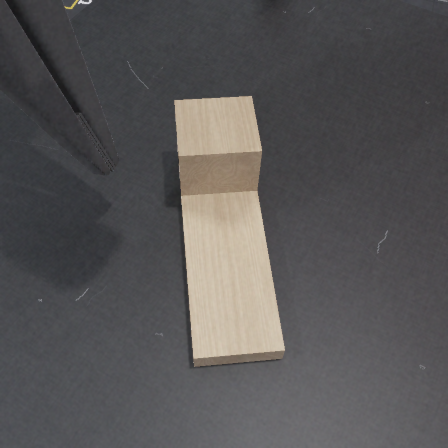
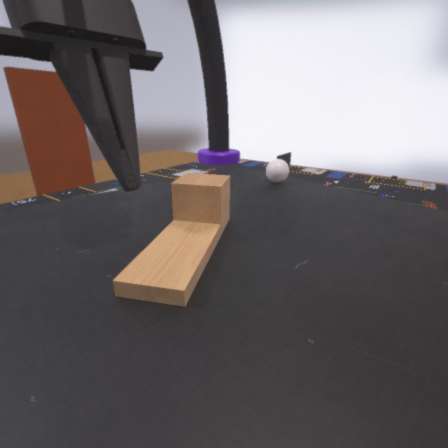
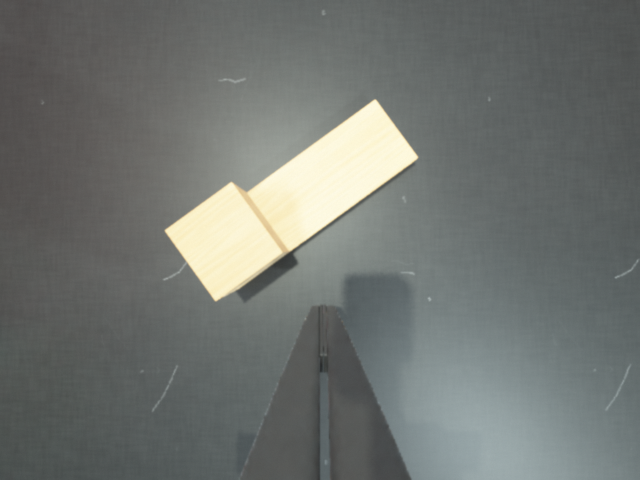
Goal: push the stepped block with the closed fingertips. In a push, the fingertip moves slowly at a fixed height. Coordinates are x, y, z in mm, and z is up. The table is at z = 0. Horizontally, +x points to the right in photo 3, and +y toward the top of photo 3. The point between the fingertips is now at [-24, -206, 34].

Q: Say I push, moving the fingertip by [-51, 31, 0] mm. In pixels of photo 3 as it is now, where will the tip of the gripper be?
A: [222, 250]

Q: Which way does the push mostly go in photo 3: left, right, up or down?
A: left

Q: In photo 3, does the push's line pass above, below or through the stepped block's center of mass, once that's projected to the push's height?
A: Below it

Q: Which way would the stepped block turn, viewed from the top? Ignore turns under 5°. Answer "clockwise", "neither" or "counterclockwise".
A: clockwise

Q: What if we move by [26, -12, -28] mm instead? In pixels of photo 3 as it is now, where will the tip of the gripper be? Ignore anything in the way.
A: [366, 322]

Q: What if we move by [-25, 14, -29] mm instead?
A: [280, 278]

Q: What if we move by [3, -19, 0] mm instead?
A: [328, 349]

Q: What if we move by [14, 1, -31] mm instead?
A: [346, 300]

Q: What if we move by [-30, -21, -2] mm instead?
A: [264, 352]

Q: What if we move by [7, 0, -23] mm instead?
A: [334, 303]
